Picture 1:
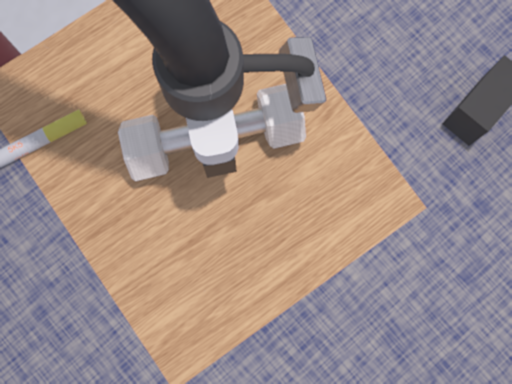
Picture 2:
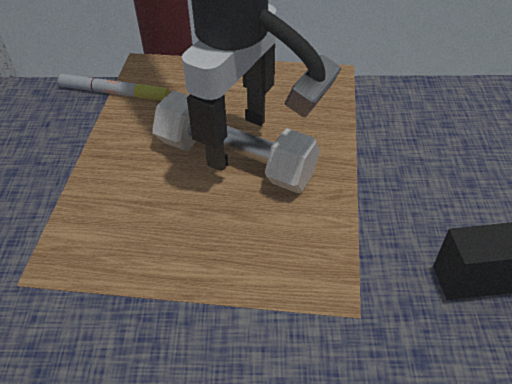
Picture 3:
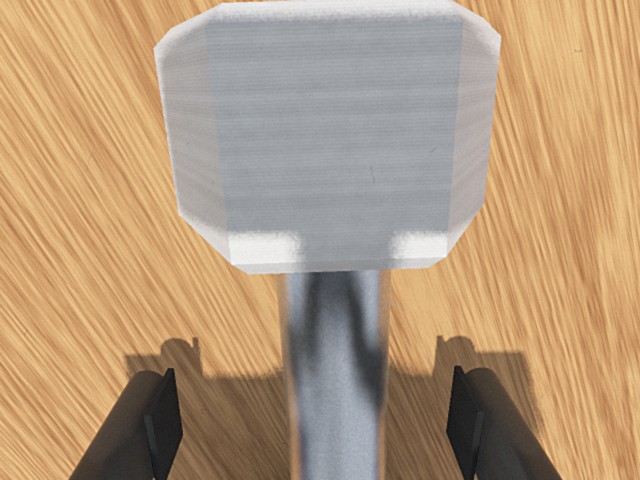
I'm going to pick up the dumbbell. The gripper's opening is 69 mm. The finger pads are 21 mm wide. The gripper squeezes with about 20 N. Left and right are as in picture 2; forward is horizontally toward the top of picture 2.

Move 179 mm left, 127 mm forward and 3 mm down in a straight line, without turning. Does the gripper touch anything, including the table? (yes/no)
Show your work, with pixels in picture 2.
Path of the gripper's tip: [237, 142] to [95, 75]
Height above the table: 19 mm to 17 mm
After 40 mm, a finger hits the dumbbell at [179, 140].
Answer: yes
